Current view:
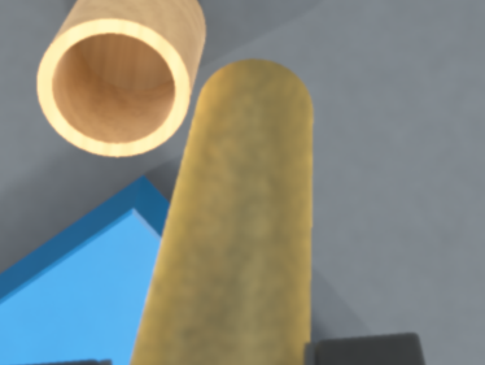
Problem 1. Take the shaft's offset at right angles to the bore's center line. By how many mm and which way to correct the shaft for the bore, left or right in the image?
21.5 mm left
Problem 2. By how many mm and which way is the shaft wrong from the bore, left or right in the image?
21.5 mm right
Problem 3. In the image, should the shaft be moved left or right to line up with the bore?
Left
